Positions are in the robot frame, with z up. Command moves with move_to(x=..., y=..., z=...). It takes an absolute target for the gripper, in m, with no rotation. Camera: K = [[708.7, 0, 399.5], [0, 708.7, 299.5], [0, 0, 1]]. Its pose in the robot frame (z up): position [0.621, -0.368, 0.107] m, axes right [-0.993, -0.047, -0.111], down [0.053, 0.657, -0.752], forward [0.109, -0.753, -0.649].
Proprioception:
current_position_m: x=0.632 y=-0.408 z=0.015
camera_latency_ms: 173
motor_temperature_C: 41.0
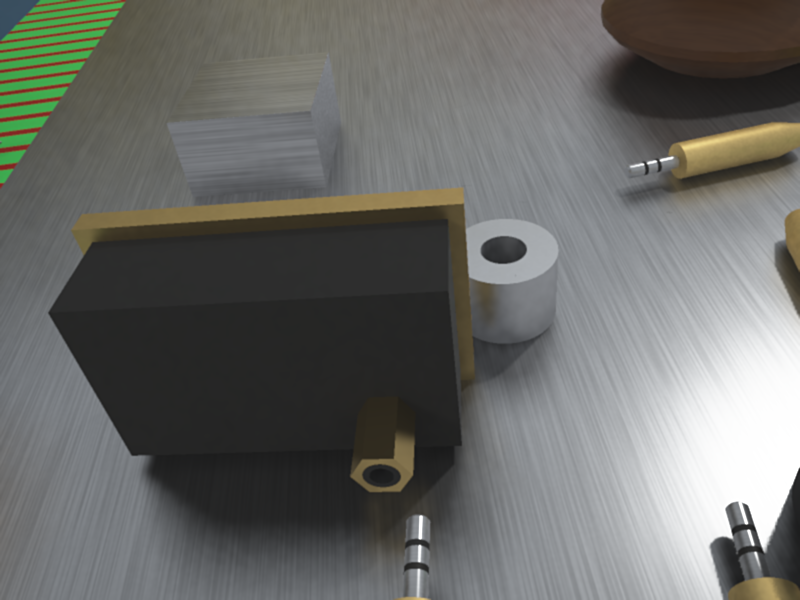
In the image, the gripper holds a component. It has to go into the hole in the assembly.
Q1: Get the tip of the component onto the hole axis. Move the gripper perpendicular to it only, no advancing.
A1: move_to(x=0.638, y=-0.408, z=0.016)

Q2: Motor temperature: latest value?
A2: 41.0 C

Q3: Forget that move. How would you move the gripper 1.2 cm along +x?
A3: move_to(x=0.644, y=-0.408, z=0.015)
